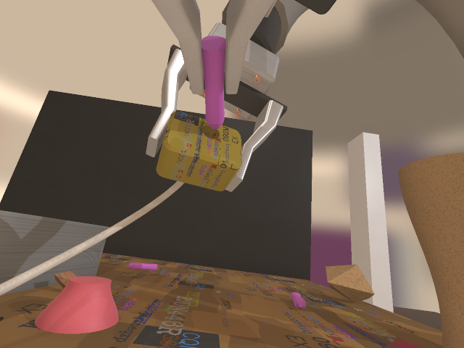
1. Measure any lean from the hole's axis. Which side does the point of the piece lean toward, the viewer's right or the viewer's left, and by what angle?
The viewer's right, 19°

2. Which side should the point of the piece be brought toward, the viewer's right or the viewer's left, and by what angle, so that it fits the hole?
The viewer's left, 19°

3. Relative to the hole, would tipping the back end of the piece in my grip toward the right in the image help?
Yes

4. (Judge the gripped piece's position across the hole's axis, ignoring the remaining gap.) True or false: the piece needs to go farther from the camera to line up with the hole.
False

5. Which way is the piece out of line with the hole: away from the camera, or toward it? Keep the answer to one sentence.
It is out of line away from the camera.

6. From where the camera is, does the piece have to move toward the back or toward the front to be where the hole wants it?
front

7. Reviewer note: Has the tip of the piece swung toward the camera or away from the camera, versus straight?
The tip has swung 9° away from the camera.

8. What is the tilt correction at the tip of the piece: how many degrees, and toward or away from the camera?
9° toward the camera

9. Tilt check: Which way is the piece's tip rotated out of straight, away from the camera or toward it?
The tip is rotated 9° away from the camera.
